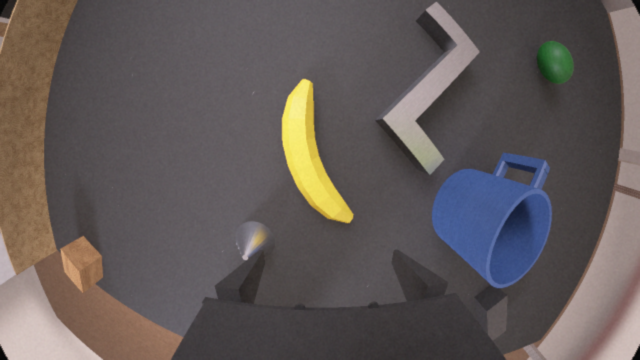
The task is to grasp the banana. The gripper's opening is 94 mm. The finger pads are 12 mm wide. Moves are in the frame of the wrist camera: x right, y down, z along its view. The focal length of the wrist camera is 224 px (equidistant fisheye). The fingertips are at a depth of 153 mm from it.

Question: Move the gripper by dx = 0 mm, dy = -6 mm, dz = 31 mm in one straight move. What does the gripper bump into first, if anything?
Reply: Nothing

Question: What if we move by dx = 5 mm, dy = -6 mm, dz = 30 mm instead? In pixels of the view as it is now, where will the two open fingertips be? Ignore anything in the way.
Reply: [278, 238] and [388, 238]

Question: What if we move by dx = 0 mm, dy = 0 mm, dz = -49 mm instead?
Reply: [243, 286] and [418, 283]
